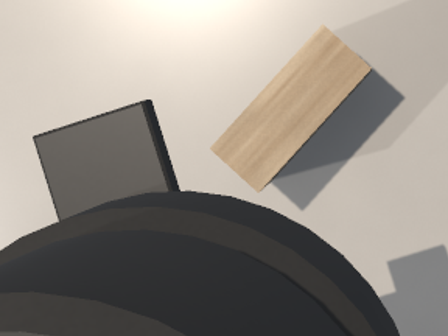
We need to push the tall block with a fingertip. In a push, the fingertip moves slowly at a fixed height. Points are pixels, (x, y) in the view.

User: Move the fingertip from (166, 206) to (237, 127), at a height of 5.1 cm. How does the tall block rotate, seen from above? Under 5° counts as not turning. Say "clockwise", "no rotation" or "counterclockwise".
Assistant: clockwise
